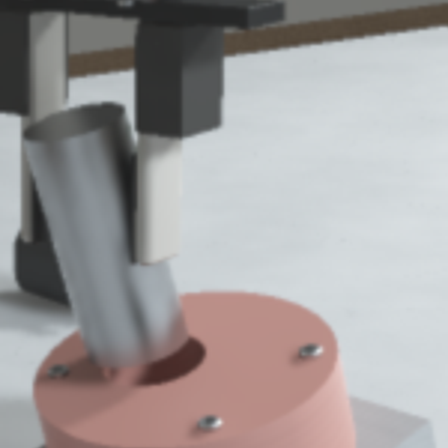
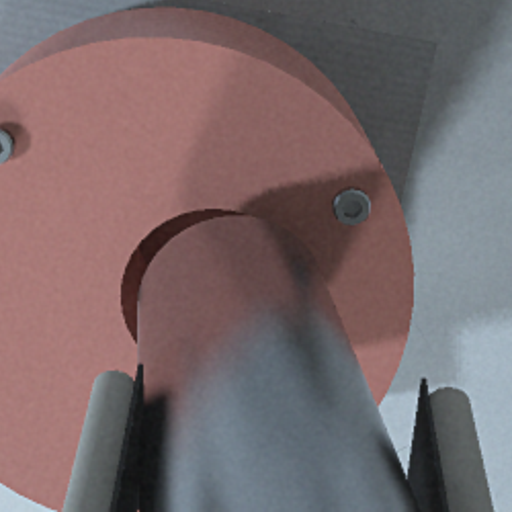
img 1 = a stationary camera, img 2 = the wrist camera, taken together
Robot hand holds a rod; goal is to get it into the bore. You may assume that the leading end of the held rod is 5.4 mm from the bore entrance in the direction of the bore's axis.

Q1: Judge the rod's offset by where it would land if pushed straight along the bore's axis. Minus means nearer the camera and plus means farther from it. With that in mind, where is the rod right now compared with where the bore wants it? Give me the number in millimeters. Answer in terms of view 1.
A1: +0.8 mm

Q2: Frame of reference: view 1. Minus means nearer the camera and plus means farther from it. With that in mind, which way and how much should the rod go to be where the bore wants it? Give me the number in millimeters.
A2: -0.8 mm

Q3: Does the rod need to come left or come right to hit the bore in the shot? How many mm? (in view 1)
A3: Right, 3.4 mm

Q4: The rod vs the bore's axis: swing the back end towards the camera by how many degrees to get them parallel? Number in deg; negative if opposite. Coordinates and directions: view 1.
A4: +5.5

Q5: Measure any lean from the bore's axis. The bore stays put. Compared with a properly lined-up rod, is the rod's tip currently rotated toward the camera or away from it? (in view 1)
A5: The tip is rotated 5.5° toward the camera.

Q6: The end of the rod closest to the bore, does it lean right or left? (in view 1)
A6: It leans right.

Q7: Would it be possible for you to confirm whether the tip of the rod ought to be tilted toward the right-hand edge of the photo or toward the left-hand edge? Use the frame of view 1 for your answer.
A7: It ought to be tilted toward the left-hand edge.

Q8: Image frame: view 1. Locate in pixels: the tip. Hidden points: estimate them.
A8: [137, 344]

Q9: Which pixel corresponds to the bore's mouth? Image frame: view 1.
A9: [152, 358]

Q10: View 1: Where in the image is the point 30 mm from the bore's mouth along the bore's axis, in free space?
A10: [132, 271]

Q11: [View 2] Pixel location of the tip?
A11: [232, 303]

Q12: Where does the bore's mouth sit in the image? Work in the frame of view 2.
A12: [212, 296]

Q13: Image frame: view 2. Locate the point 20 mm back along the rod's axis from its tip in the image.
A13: [247, 376]

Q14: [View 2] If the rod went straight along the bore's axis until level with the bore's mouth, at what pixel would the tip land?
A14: [231, 287]

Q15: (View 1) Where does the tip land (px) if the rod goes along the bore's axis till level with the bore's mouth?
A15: [140, 359]
